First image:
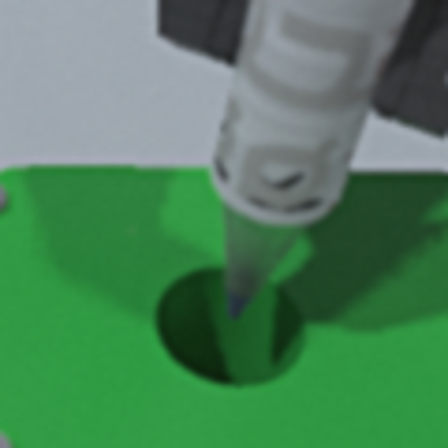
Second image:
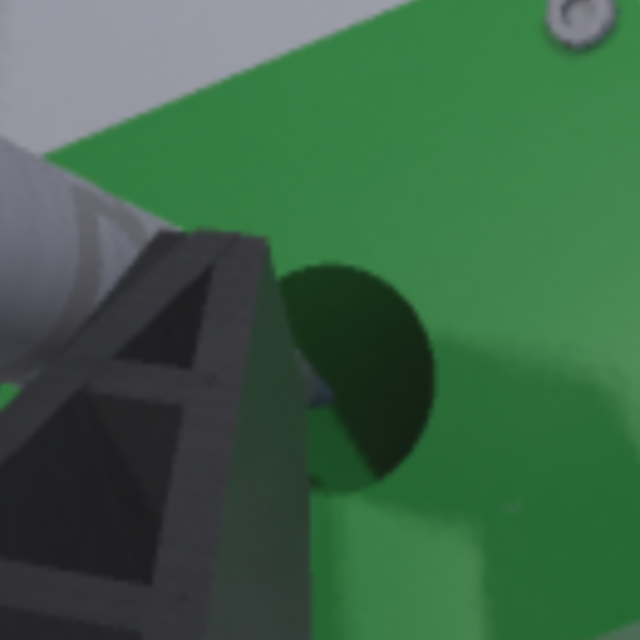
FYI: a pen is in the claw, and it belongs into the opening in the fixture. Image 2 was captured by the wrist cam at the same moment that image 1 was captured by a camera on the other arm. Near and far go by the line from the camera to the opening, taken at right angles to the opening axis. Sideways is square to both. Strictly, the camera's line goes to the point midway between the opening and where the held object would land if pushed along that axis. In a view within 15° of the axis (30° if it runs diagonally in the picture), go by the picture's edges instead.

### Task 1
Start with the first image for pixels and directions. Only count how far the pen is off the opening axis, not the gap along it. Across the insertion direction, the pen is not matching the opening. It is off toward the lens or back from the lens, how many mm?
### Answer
Back from the lens, 1.2 mm.
